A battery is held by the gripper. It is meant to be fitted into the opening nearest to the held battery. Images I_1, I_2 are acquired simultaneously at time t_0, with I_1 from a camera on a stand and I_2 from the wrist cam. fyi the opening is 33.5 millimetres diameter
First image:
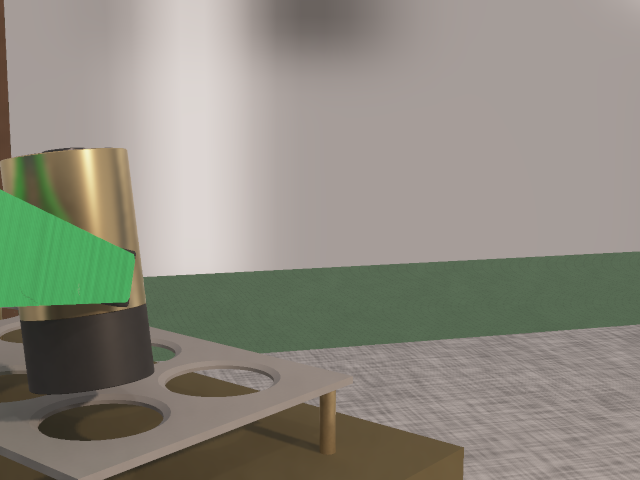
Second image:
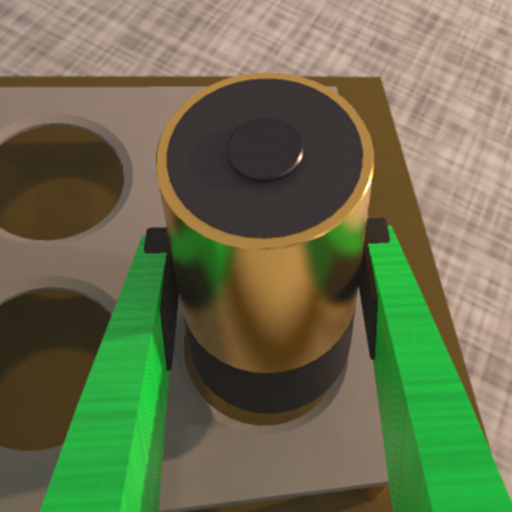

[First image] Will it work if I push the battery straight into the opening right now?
No. Tilt the battery's back end 5.0 deg to the right and 8.2 deg nearer to the camera, pivoting on its tip. Shift the battery 1.9 mm to the right and 1.2 mm further from the camera. Then slide it straight in.

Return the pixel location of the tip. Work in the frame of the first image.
(92, 381)

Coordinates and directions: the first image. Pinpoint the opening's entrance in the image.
(101, 415)

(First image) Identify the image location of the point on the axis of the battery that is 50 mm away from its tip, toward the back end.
(69, 196)

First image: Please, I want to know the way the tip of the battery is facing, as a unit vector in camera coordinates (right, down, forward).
[0.11, 0.99, 0.04]

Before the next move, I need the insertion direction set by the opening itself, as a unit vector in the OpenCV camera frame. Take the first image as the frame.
[0.00, 0.99, 0.16]

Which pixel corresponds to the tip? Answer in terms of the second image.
(270, 331)

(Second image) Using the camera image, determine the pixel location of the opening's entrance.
(262, 343)

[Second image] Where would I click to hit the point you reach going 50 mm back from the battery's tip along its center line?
(266, 192)

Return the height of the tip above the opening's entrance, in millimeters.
10.1 mm

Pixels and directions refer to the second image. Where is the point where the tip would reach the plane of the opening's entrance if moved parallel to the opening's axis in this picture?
(263, 353)

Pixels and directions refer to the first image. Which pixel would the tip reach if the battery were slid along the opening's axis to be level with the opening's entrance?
(94, 417)

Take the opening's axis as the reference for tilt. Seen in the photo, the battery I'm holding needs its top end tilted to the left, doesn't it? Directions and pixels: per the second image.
No

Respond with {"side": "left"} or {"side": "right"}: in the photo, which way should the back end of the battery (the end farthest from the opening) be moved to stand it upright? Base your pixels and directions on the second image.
{"side": "right"}

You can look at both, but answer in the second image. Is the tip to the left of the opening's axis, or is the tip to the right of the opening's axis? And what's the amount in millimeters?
right, 0.8 mm
